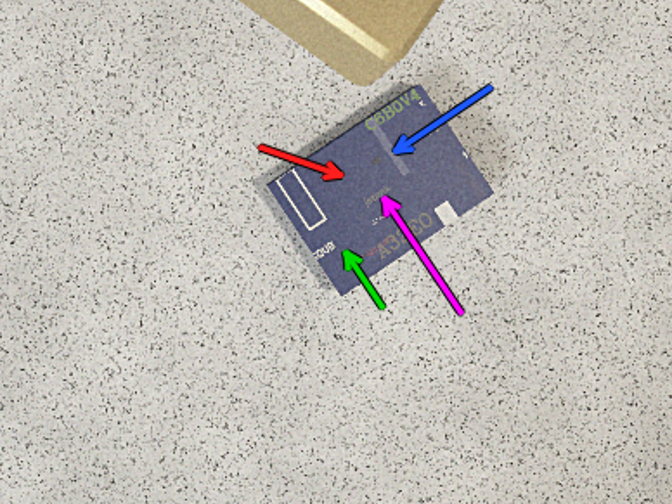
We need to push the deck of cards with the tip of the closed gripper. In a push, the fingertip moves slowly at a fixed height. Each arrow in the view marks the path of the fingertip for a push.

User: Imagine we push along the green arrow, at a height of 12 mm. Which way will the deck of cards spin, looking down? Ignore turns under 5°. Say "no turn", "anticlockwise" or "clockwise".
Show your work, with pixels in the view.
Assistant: The push goes from (382, 307) to (346, 253).
In the view, it goes mostly up.
The center of mass is at (378, 188).
The push's line passes left of the center of mass.
Pushing up, left of the center of mass, turns it clockwise.
Answer: clockwise
